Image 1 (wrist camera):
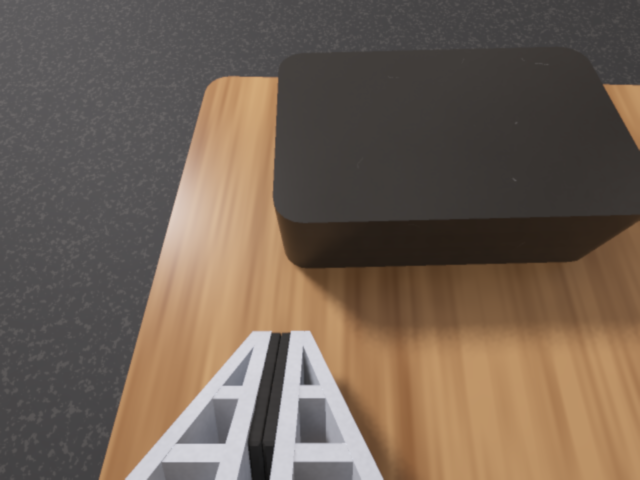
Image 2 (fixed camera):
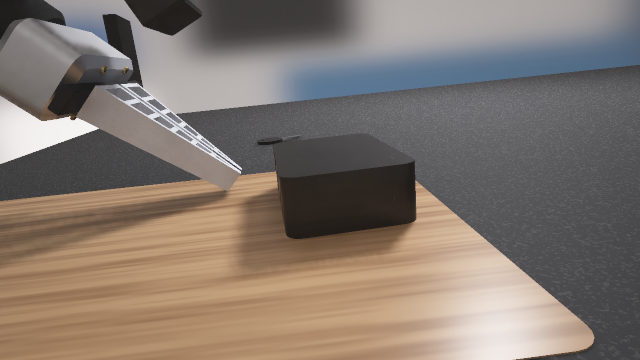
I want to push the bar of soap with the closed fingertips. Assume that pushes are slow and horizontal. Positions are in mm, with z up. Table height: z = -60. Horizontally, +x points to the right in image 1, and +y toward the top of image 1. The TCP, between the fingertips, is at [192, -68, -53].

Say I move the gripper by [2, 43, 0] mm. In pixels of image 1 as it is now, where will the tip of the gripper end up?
[297, 206]

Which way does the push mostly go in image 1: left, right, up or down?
up

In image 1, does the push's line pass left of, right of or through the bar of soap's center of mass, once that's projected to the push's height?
Left of it

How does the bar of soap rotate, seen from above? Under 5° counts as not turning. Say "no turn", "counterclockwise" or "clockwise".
clockwise
